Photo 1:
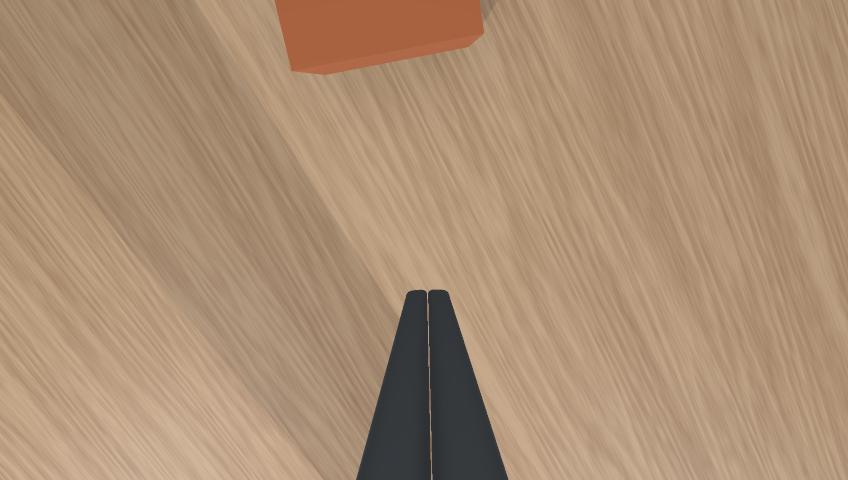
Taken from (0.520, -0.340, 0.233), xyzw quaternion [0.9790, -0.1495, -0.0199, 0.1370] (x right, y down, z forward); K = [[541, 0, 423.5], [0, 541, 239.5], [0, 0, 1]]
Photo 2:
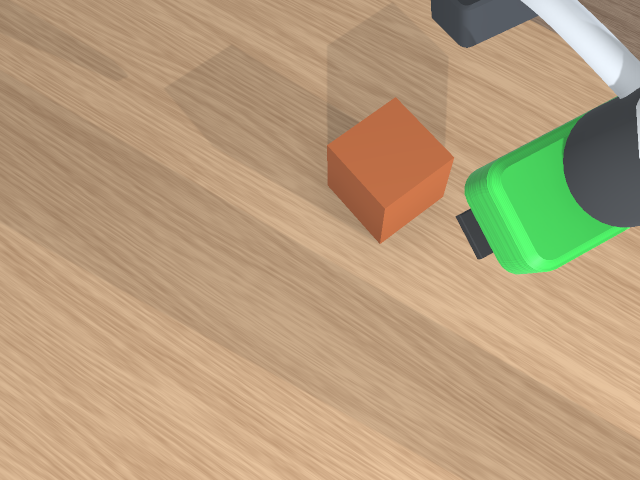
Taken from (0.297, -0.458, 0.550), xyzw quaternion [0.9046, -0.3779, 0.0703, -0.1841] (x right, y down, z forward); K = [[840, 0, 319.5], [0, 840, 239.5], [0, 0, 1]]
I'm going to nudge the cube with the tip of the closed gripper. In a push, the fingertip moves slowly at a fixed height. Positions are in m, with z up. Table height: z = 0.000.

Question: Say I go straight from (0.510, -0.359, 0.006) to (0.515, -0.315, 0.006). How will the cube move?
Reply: It slides along with almost no turn.

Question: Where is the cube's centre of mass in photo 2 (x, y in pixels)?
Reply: (387, 172)
